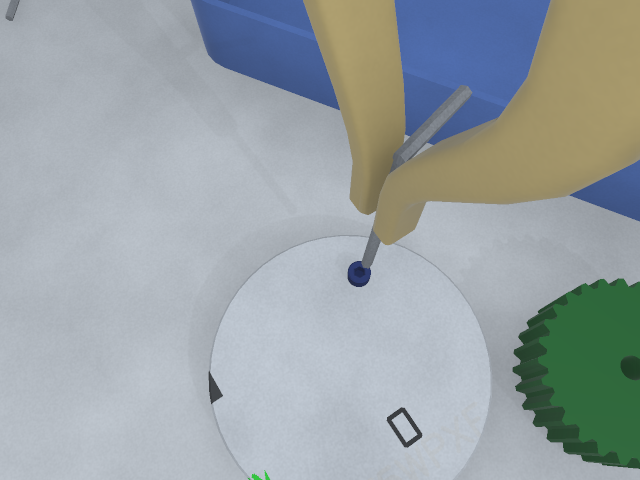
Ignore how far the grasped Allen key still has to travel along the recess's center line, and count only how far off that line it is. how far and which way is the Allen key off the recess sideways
1.6 mm right
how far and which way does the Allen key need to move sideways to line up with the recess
1.6 mm left
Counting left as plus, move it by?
1.6 mm
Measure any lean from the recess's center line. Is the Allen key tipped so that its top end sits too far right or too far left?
right
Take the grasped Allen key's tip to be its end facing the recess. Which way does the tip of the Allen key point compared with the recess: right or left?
Left
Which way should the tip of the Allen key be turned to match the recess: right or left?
Right
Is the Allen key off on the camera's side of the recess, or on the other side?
the camera's side
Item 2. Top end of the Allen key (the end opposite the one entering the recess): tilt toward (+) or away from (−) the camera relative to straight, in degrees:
-2.9°
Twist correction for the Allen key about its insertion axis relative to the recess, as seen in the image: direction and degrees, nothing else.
clockwise 15.4°
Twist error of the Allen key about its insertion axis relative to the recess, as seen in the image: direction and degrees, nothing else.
counterclockwise 15.4°
